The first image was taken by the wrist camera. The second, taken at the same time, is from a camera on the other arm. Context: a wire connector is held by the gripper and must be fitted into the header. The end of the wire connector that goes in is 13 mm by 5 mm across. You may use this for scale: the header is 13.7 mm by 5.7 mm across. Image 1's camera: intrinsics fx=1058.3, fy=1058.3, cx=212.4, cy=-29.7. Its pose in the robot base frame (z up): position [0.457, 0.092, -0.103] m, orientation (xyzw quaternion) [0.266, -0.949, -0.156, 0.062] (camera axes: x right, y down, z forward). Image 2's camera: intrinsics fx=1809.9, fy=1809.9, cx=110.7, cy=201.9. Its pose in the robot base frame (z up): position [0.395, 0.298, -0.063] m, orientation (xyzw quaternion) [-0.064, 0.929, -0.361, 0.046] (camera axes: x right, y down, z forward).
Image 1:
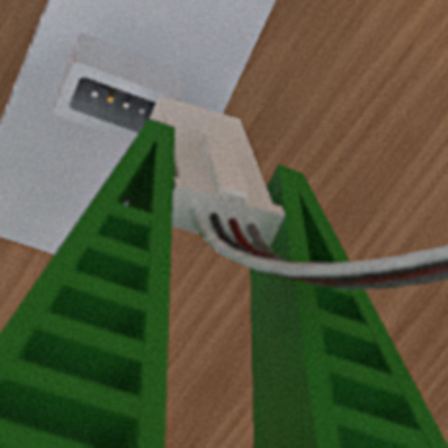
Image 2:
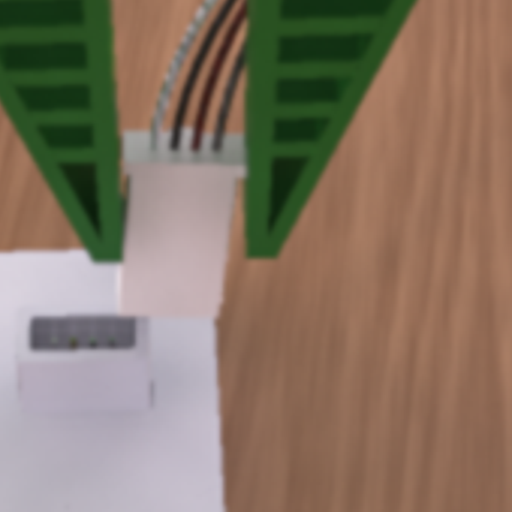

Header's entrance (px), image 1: (117, 107)
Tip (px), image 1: (194, 121)
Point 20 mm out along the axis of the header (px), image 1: (110, 176)
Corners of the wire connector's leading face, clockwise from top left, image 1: (159, 94), (241, 118), (228, 148), (147, 124)
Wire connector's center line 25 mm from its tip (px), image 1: (220, 210)
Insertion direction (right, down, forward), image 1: [-0.04, -0.33, 0.94]
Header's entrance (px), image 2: (82, 332)
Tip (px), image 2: (167, 304)
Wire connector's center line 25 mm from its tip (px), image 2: (183, 161)
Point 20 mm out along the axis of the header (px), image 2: (73, 228)
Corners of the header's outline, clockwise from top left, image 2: (29, 316), (135, 313), (135, 348), (28, 351)
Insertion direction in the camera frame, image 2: [0.04, 0.68, 0.74]
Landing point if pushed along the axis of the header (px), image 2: (167, 312)
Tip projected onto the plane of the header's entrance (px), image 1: (194, 116)

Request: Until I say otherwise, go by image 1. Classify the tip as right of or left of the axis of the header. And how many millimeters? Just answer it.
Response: Right, 11 mm

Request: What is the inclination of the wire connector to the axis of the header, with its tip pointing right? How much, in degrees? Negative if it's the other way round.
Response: -6

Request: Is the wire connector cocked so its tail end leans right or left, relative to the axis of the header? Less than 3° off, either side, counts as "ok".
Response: Right

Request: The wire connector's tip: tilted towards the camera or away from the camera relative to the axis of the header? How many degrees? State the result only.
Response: Away, 1°

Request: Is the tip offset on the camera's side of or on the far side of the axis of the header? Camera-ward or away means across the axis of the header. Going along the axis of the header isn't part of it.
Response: Far side

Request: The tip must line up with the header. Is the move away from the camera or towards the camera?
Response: Towards

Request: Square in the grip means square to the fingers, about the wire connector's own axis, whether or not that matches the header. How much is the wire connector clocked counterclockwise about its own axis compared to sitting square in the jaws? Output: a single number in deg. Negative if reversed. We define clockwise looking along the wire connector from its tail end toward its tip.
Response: 1

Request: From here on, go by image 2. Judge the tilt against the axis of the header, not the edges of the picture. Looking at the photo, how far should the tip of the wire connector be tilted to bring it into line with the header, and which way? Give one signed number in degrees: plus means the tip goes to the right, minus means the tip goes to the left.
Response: 6°

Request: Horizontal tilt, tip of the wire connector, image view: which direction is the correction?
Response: Right
